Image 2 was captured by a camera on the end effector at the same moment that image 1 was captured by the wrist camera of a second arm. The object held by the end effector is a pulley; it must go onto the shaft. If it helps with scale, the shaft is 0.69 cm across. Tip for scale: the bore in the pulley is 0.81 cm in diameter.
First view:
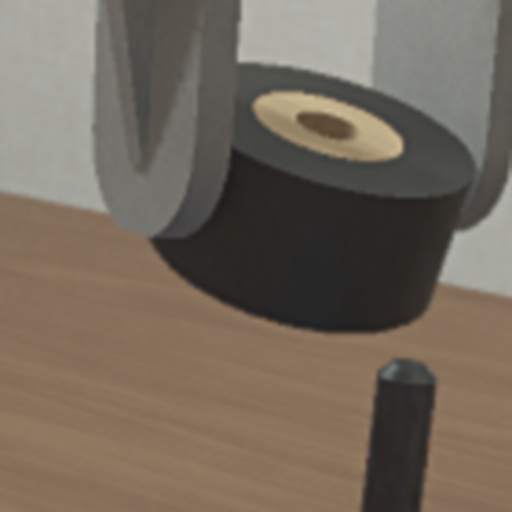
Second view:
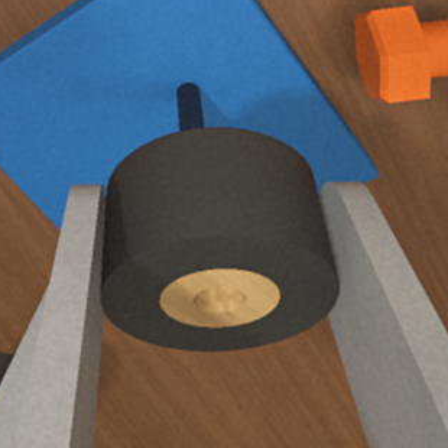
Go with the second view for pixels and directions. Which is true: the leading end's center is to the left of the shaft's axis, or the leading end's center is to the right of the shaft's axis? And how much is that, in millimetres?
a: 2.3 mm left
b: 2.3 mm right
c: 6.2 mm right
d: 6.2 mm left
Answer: b

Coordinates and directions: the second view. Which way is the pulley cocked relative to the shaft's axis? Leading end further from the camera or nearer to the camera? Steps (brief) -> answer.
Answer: Leading end at (210, 189)
10 mm back along its center line: (214, 245)
If it were straight, that would be at (215, 233)
The difference has a component of 14.1 px further from the camera
At about 4.9 px/mm, that's 14.1 / 4.9 = 2.9 mm
Its tail end leans asin(2.9 / 10) = 17° that way, so its leading end points nearer to the camera
Answer: nearer

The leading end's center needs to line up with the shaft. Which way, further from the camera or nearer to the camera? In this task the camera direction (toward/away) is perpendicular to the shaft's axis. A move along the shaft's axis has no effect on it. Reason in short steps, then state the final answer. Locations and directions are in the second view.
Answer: The second view: leading end at (210, 189), shaft at (206, 271)
The first view: leading end at (287, 260), shaft at (408, 363)
Let g be the gap along the axis, d the offset away from the second view's camera, and s the offset to the right in the second view
s ≈ 2.3 mm
In the second view it looks -12.6 mm out along the axis: 0.73 g + 0.68 d - 0.01 s = -12.6
In the first view it looks 10.5 mm out along the axis: 0.97 g - 0.17 d + 0.17 s = 10.5
Solving: g = 6.0 mm, d = -25.0 mm
Answer: further

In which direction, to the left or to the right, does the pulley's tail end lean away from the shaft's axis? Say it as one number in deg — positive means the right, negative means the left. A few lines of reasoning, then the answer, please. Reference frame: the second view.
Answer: Leading end at (210, 189)
10 mm back along its center line: (214, 245)
If it were straight, that would be at (215, 233)
The difference has a component of 2.0 px to the left
At about 6.17 px/mm, that's 2.0 / 6.17 = 0.3 mm
Its tail end leans asin(0.3 / 10) = 2° that way, so its leading end points to the right
Answer: -2
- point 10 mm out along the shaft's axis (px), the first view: (419, 276)
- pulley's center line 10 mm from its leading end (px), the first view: (309, 188)
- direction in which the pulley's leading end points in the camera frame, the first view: [-0.25, 0.88, 0.41]
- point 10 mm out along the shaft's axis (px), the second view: (211, 317)
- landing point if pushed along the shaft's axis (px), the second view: (207, 166)
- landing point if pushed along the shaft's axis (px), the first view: (282, 309)
